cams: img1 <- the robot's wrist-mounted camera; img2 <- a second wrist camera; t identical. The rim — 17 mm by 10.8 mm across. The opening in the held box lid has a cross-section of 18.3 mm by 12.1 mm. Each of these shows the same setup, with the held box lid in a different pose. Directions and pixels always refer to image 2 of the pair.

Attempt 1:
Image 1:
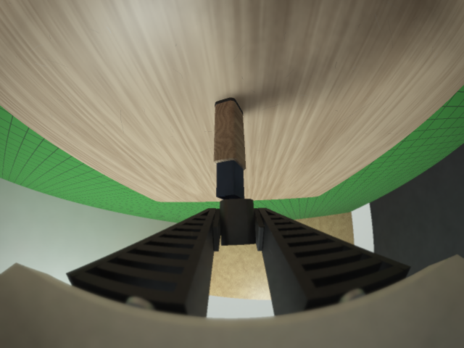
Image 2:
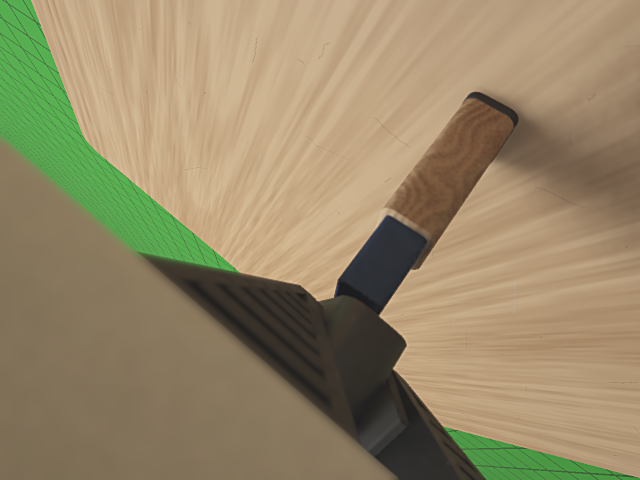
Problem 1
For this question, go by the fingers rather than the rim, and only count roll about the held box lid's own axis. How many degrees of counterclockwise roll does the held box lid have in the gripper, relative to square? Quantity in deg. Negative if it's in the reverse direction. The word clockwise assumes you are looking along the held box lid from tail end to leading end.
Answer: 0
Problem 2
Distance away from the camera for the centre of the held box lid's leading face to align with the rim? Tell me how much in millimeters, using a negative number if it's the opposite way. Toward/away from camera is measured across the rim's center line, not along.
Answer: 0
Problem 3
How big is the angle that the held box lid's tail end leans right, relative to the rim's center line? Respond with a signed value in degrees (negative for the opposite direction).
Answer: 1
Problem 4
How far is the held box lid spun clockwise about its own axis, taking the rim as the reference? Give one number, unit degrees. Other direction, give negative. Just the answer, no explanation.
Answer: 22
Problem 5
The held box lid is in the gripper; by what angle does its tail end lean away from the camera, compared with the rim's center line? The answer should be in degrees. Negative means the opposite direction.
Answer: 0
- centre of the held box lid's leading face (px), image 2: (358, 322)
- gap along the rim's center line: 3 mm

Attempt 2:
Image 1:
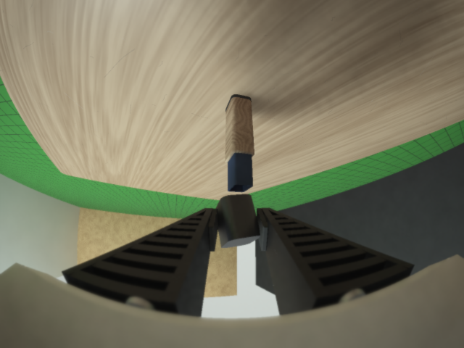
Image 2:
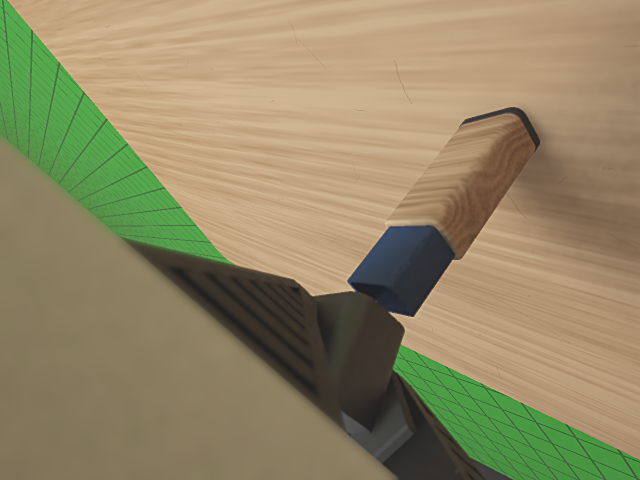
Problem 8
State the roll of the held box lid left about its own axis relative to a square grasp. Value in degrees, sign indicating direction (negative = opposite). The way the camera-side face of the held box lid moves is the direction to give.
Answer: -15
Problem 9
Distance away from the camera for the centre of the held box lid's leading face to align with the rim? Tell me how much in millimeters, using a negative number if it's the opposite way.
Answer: 5
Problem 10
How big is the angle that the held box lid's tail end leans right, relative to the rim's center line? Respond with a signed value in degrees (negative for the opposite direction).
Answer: 14
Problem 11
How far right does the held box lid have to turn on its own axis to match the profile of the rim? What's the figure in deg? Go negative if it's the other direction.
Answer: 0
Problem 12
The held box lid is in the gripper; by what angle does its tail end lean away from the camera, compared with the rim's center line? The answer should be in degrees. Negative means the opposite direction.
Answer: -8
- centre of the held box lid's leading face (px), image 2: (349, 315)
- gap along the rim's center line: 9 mm

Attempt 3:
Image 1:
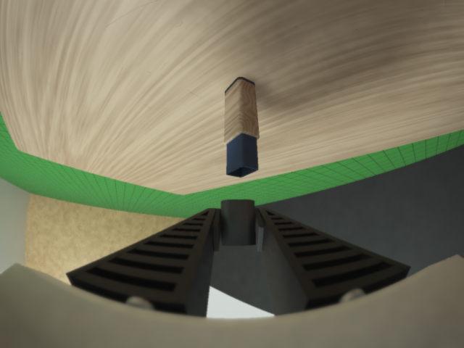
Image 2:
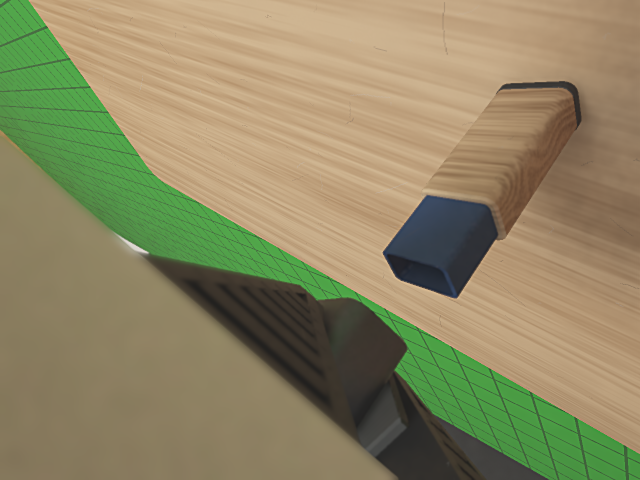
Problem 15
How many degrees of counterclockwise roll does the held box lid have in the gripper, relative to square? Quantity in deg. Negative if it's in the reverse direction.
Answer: -3
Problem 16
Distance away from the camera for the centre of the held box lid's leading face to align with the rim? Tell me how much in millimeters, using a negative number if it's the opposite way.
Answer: -3
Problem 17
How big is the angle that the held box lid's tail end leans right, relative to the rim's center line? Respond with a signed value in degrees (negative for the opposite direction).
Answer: 1
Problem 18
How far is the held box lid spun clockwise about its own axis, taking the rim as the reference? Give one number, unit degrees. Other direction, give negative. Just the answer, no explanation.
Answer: -29
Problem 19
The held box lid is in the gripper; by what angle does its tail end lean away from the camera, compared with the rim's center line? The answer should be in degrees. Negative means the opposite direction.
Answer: 0
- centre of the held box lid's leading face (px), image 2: (359, 323)
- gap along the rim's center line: 16 mm

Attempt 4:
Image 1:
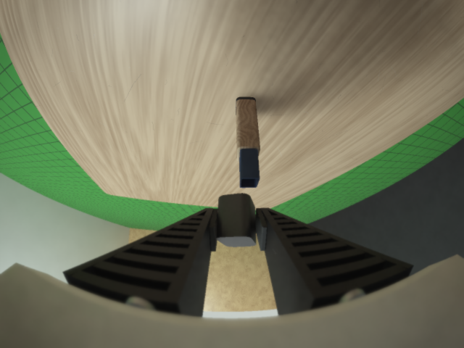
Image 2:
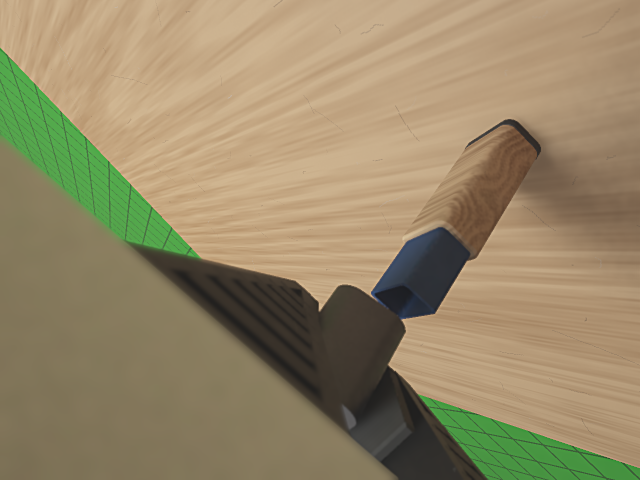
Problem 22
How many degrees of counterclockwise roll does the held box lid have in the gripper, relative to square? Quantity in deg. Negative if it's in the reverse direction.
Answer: 16
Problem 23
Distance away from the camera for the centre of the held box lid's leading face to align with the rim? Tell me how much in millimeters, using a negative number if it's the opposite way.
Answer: 6
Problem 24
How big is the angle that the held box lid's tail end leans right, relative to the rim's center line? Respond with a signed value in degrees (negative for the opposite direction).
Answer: 2
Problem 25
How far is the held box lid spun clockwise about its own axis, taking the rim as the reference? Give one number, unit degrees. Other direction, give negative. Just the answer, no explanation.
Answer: -16
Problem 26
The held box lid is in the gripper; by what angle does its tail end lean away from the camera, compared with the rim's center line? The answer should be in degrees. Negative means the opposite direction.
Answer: -10
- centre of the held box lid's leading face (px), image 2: (359, 323)
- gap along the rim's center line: 13 mm

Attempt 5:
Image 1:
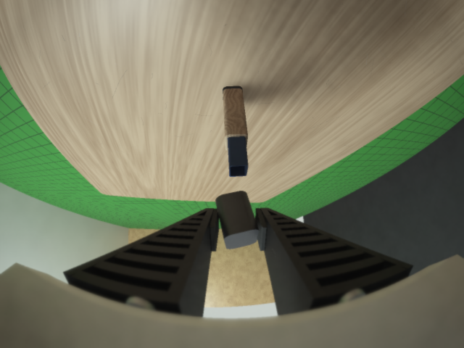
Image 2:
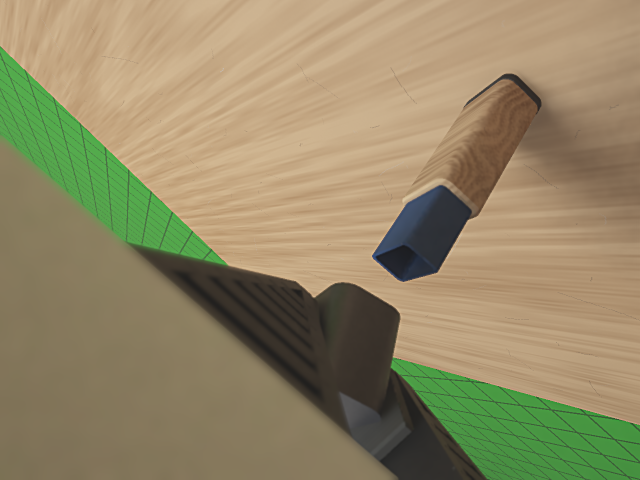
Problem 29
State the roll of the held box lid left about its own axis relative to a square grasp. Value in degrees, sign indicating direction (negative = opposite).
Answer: 3
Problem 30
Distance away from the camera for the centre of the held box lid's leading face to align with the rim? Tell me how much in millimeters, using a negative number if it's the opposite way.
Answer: 1
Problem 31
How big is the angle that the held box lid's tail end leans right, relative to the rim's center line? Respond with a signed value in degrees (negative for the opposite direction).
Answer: 15
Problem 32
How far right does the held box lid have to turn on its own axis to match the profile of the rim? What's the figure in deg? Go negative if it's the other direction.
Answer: 0
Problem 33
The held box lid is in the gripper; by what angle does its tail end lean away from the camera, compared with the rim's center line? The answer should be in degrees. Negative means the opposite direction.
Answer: -13
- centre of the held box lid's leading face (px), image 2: (346, 314)
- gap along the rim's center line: 19 mm
